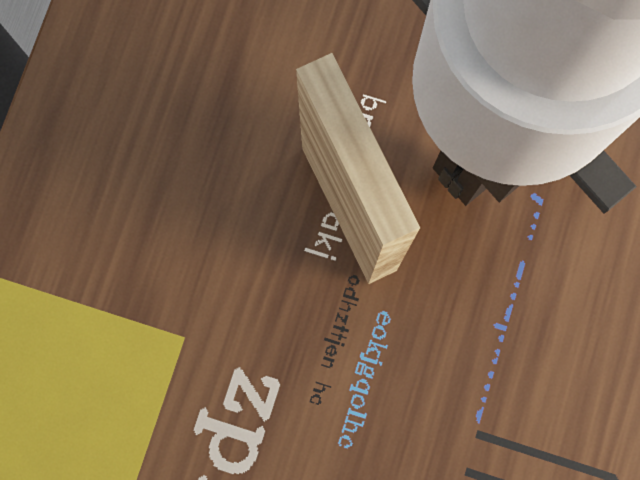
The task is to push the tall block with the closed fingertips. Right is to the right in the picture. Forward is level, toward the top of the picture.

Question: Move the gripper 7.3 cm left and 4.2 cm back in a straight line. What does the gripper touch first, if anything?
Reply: The tall block
